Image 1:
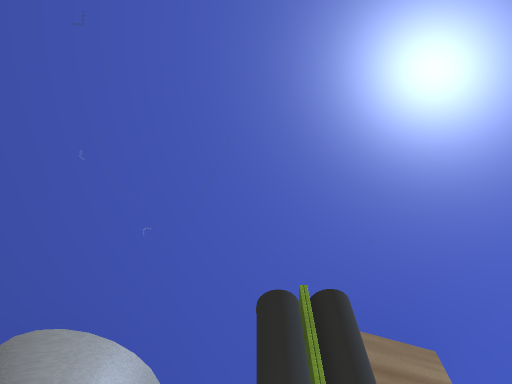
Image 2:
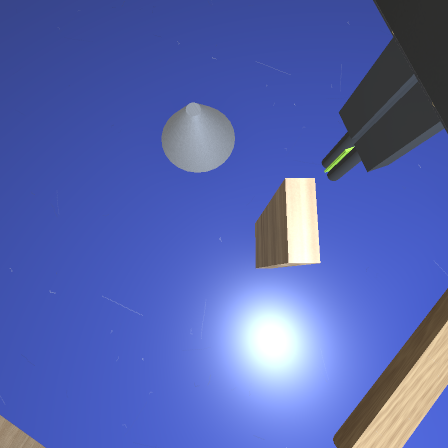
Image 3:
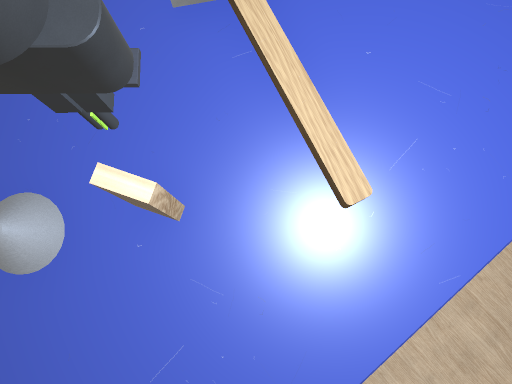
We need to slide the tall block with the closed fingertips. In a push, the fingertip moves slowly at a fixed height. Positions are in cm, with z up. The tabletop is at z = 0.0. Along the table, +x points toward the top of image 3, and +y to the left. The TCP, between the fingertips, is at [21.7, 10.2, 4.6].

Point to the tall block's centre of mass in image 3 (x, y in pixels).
[145, 196]
